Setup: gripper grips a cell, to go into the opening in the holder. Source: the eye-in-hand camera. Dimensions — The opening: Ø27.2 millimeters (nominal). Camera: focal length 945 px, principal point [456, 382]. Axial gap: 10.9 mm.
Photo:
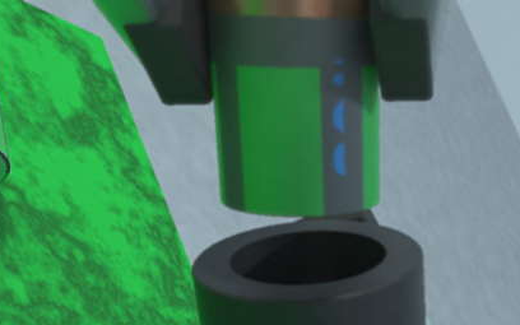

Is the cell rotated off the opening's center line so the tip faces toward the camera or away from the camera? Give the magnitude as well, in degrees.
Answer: toward, 5 degrees

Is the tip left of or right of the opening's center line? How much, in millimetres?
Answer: left, 0.4 mm

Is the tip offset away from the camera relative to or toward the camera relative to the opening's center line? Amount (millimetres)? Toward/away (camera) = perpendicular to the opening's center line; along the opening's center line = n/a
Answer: toward, 3.5 mm

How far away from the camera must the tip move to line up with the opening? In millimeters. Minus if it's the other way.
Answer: 3.5

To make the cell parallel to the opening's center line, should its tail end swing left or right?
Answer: left

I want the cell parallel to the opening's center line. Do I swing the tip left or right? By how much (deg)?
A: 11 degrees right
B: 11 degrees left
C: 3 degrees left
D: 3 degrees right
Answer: D
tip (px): [301, 201]
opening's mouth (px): [308, 255]
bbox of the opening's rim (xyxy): [229, 230, 386, 285]
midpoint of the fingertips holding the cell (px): [299, 57]
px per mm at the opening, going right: 5.8
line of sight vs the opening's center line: 70 degrees
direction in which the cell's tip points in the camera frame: [-0.03, 0.92, 0.38]
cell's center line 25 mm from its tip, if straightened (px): [285, 42]
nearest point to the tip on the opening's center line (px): [302, 194]
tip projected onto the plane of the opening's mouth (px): [307, 263]
